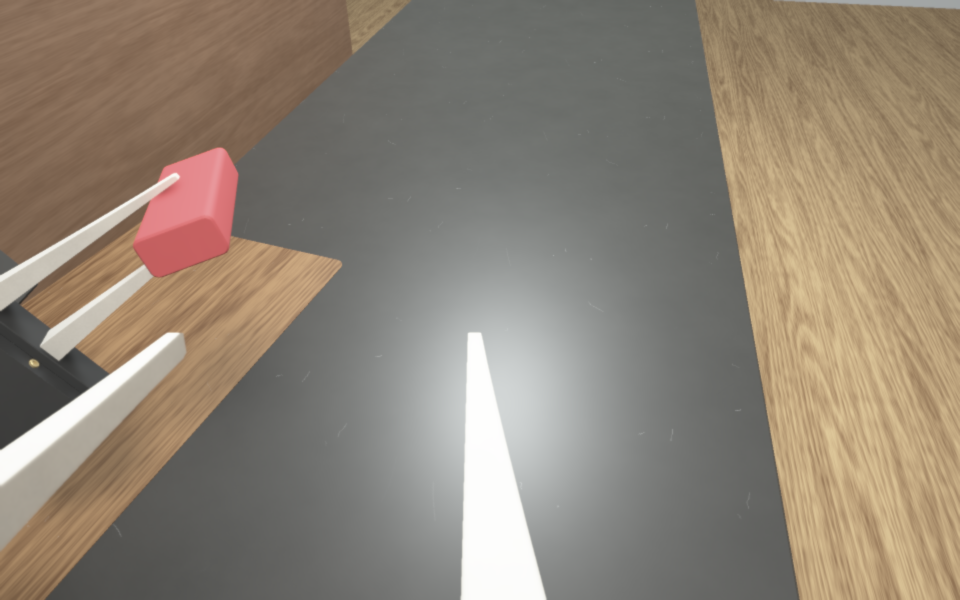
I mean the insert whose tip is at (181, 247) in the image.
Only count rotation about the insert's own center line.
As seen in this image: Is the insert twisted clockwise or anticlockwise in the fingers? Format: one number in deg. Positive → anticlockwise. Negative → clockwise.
-15
